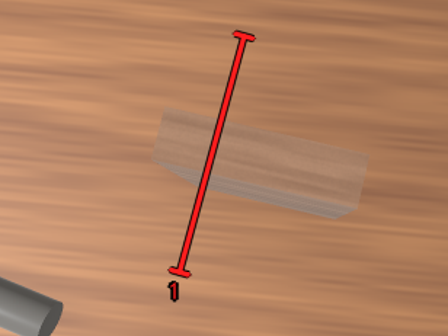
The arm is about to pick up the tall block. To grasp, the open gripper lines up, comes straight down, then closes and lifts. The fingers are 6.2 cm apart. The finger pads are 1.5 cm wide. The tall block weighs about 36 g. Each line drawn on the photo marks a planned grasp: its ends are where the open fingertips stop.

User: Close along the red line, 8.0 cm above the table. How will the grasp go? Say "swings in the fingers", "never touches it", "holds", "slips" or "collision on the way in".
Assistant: never touches it
